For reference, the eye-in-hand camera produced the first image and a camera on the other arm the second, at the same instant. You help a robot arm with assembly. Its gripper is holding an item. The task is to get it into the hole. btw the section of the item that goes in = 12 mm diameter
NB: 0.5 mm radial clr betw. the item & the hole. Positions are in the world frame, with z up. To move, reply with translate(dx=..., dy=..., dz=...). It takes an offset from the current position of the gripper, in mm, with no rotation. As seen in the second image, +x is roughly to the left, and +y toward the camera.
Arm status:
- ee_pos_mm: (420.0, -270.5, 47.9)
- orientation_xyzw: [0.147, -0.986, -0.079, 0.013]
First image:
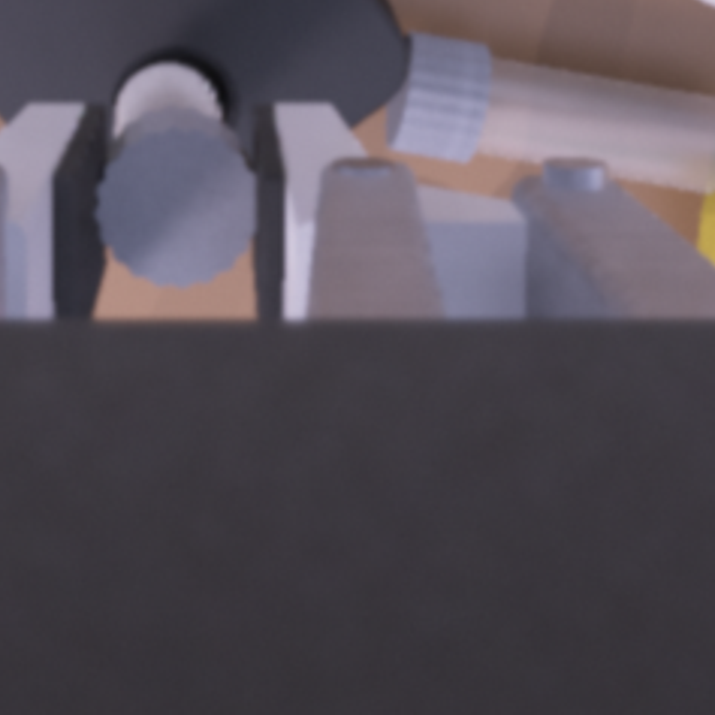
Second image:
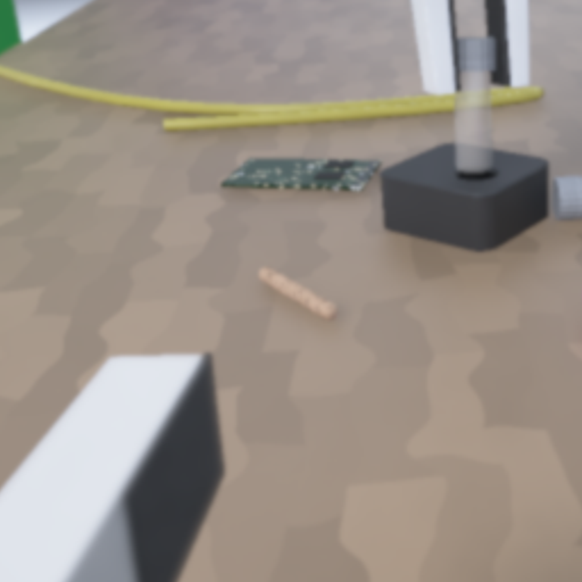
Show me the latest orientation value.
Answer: [0.147, -0.986, -0.079, 0.013]
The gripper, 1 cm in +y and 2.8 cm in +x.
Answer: translate(dx=28.0, dy=10.0, dz=0.0)
